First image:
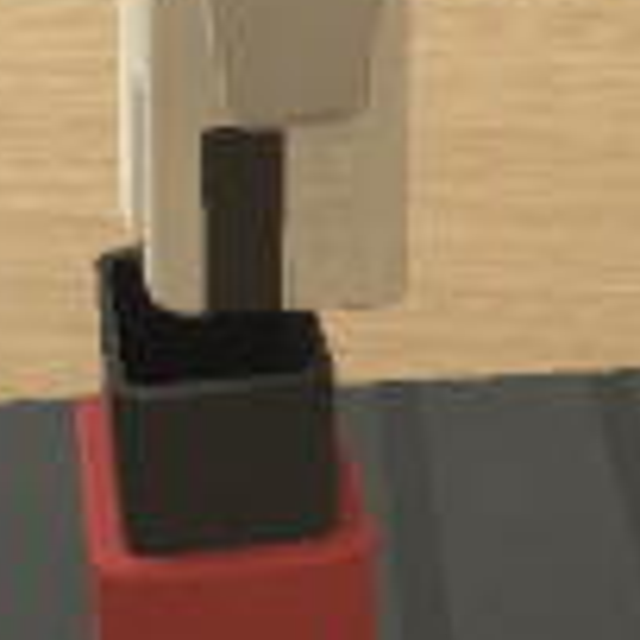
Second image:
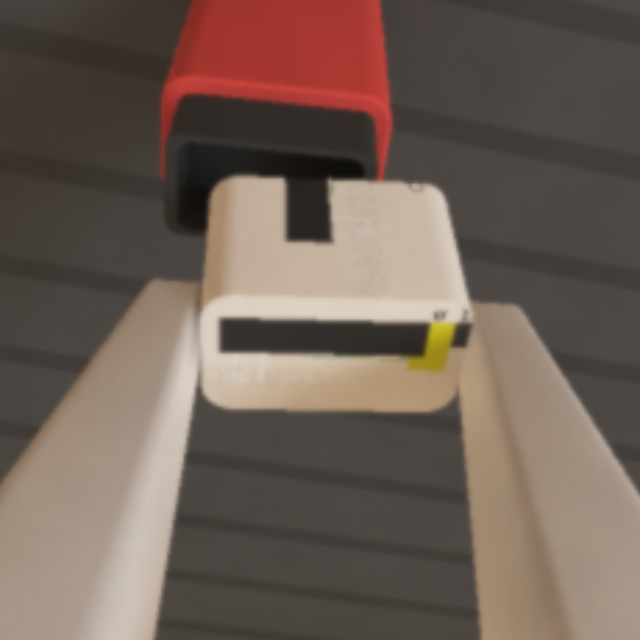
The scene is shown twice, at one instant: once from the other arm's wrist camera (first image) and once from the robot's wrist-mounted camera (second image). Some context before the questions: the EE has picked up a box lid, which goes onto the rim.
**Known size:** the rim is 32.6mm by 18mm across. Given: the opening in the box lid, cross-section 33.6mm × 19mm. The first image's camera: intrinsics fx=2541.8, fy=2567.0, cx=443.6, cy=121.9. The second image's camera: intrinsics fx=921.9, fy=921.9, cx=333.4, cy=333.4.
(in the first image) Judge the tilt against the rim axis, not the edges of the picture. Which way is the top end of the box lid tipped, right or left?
It's tipped right.

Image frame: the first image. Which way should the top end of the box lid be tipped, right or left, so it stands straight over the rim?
It should be tipped left.

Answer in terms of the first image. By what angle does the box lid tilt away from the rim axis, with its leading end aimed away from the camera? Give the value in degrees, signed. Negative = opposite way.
-3.5

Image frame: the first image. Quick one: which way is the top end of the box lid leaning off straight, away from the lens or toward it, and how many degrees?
Away from the lens, 3.5°

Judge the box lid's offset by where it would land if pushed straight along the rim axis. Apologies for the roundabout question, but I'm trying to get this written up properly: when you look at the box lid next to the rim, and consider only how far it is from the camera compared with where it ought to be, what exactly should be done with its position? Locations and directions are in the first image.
Move it closer to the camera

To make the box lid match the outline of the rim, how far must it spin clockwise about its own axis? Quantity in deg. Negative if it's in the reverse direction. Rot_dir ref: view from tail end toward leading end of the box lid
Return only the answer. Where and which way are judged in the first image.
2.2

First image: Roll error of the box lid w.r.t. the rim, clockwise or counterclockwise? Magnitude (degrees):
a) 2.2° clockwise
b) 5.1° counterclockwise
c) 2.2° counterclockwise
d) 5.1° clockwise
c

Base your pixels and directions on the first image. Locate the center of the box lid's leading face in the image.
[257, 244]

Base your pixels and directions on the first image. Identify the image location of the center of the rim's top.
[208, 311]

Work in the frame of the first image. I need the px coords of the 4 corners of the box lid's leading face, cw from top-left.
[116, 191], [342, 181], [417, 304], [156, 319]

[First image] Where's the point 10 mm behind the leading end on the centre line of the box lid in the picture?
[257, 135]

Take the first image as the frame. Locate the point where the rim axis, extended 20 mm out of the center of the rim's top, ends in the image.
[195, 86]

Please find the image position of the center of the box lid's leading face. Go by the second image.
[326, 236]

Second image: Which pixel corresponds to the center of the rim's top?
[269, 195]

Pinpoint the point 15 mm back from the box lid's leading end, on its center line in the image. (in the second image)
[330, 298]

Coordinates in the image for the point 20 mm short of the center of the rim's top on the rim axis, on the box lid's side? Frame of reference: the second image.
[261, 271]

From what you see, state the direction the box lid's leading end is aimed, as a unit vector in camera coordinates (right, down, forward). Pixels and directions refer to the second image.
[-0.05, -0.69, 0.72]

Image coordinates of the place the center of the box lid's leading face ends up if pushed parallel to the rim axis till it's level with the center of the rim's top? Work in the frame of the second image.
[326, 229]

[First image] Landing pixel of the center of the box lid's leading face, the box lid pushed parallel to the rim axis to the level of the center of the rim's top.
[258, 264]

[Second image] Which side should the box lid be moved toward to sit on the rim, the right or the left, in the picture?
left

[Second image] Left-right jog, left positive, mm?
9 mm
